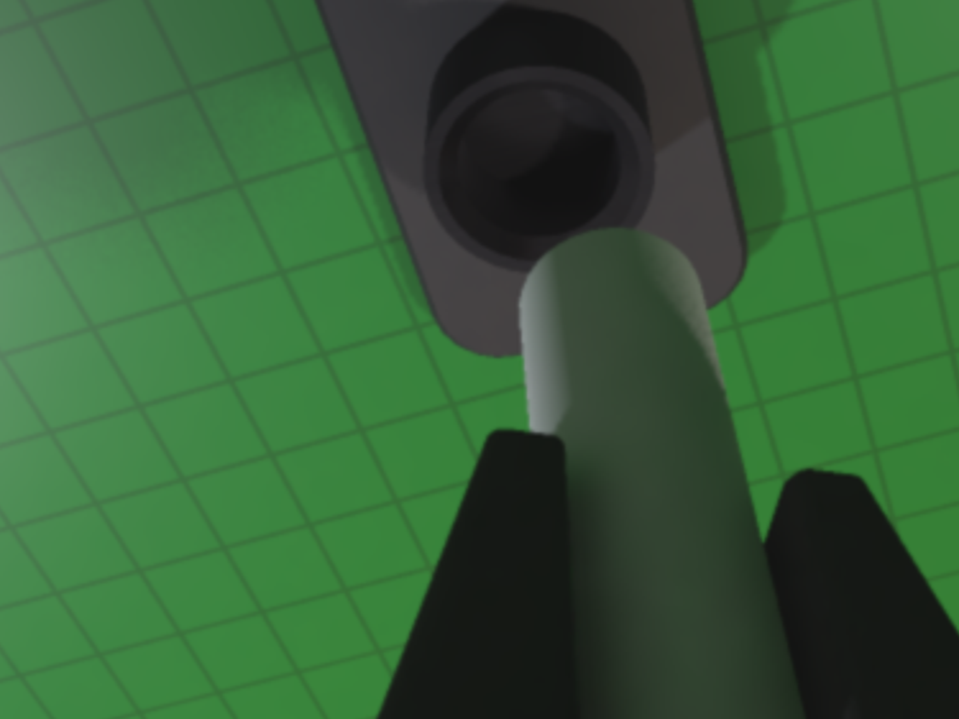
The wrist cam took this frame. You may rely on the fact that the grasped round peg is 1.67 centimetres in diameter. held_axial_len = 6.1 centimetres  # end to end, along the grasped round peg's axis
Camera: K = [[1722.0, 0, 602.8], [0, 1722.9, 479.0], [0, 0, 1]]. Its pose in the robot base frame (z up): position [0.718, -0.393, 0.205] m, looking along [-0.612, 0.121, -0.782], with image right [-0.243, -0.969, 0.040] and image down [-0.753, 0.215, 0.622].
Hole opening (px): (539, 174)
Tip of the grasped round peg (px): (611, 307)
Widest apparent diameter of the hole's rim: 165 px
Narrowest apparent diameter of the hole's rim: 147 px
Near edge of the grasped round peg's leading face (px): (608, 228)
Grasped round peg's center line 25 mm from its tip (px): (639, 480)
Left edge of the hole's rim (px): (456, 178)
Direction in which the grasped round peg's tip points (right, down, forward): [-0.09, -0.63, 0.77]
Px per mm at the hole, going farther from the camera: 8.5
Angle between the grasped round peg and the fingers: 2.9°
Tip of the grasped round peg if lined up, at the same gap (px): (543, 332)
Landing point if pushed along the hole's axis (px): (598, 151)
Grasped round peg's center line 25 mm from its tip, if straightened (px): (624, 478)
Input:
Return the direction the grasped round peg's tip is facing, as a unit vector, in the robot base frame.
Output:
[0.02, 0.04, -1.00]
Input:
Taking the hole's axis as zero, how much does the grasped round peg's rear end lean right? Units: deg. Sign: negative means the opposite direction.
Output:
2.7
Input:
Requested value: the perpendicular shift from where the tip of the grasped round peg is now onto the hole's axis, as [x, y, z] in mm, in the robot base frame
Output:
[-1.0, 6.7, 0.0]
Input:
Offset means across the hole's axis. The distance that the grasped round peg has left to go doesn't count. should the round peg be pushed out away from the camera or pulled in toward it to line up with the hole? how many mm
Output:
pushed out away from the camera, 2.4 mm
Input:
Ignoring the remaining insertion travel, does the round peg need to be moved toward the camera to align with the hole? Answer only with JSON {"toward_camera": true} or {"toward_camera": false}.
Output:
{"toward_camera": false}
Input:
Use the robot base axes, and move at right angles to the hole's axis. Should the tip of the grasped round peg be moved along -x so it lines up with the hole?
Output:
Yes
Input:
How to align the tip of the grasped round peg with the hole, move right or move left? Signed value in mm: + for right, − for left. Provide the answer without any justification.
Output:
-6.3
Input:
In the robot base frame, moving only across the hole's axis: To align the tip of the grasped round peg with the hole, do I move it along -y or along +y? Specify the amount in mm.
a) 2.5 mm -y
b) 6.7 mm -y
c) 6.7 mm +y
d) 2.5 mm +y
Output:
c
